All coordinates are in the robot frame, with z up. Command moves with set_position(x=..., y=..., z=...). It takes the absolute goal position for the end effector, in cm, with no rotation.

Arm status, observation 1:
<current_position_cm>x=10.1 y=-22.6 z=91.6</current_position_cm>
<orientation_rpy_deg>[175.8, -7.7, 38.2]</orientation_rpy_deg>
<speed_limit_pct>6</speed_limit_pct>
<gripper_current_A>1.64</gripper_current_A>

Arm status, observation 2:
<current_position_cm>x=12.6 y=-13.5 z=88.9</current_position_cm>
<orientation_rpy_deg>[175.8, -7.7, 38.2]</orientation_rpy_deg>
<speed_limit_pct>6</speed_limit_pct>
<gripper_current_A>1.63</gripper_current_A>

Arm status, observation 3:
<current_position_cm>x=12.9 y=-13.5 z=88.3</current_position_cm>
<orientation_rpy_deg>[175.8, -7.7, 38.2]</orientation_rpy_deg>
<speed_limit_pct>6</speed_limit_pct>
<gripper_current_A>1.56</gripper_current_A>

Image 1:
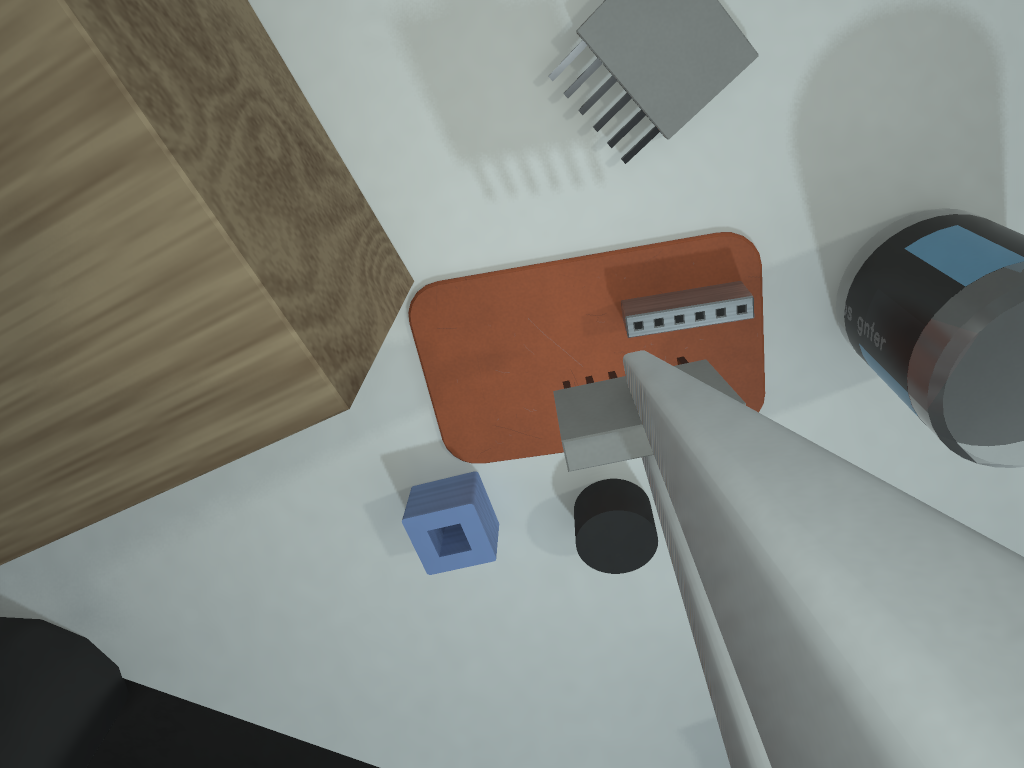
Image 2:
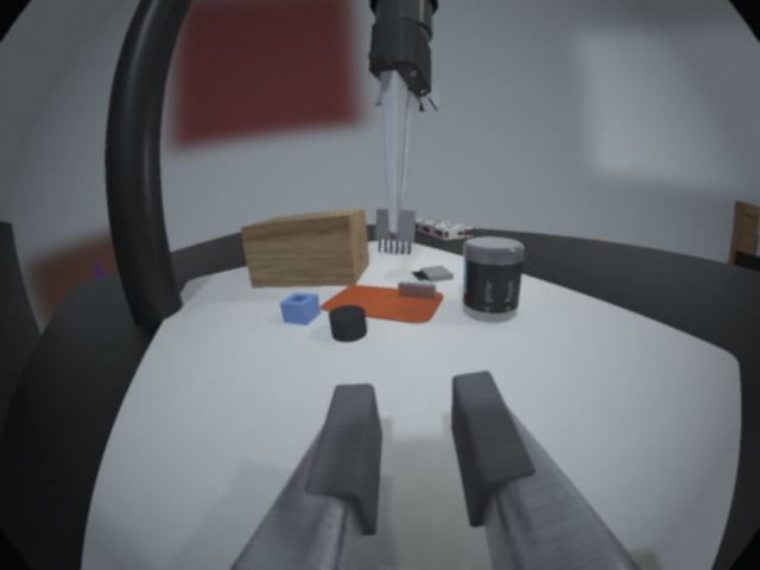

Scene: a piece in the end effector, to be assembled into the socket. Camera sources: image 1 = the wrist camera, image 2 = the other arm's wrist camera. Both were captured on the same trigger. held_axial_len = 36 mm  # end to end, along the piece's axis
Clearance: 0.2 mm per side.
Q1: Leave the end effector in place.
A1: set_position(x=12.9, y=-13.5, z=88.3)
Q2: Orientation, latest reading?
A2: [175.8, -7.7, 38.2]
